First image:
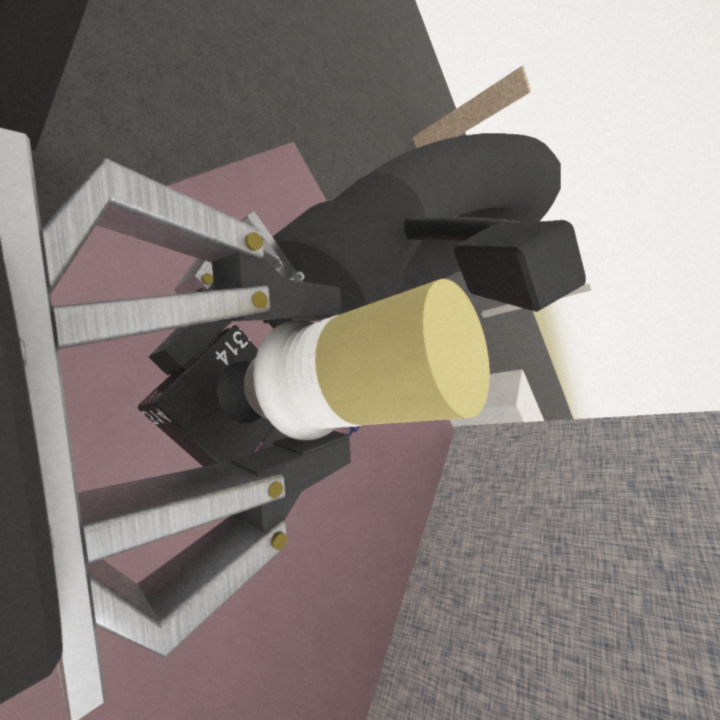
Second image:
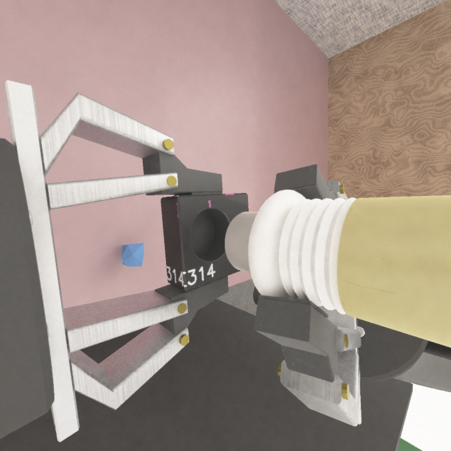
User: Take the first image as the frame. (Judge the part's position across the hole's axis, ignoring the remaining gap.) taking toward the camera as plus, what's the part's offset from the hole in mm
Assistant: +2.0 mm
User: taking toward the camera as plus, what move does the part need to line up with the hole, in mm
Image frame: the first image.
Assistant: -2.0 mm
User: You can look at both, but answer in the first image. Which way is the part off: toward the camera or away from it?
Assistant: Toward the camera, 2.0 mm.
